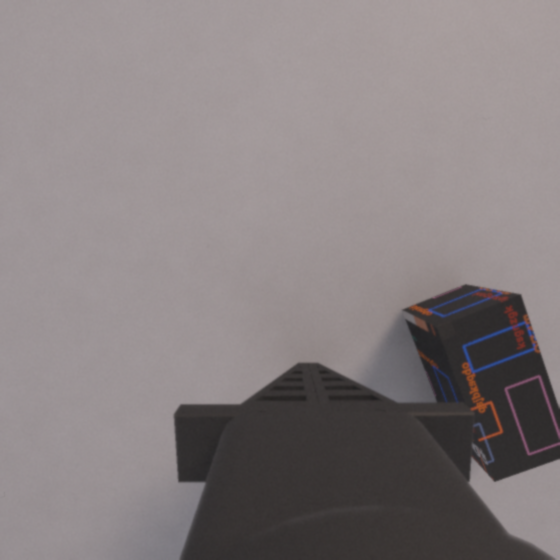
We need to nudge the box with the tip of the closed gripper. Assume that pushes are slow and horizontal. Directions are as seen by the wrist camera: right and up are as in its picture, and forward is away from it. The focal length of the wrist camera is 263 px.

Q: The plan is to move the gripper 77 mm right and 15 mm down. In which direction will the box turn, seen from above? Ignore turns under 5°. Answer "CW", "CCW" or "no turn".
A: CCW

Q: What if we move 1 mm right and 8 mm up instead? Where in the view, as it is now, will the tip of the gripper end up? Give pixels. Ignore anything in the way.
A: (309, 355)

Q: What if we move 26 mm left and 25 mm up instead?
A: (253, 319)

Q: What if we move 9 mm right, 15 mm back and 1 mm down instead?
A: (332, 388)
